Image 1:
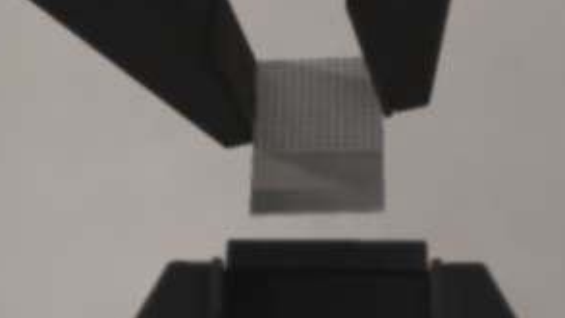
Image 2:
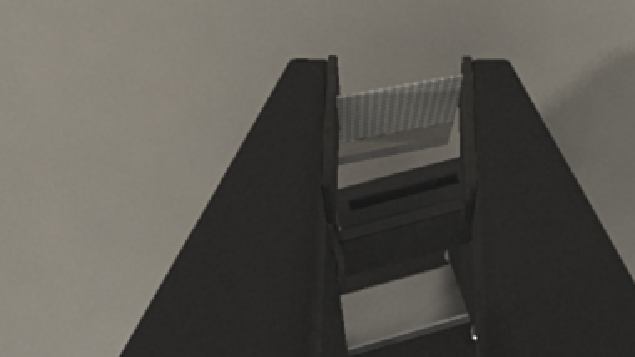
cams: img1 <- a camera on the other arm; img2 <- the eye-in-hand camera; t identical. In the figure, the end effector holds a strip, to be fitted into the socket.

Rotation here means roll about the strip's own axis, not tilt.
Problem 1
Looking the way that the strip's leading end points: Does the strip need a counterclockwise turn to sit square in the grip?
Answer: no
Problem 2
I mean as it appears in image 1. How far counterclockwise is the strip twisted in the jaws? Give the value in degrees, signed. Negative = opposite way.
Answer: -13
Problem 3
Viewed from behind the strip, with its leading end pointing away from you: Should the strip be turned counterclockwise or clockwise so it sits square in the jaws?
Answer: clockwise
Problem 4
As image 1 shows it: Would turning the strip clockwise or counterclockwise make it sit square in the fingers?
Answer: counterclockwise
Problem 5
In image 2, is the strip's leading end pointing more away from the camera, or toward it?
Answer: away
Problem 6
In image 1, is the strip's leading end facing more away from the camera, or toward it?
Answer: toward
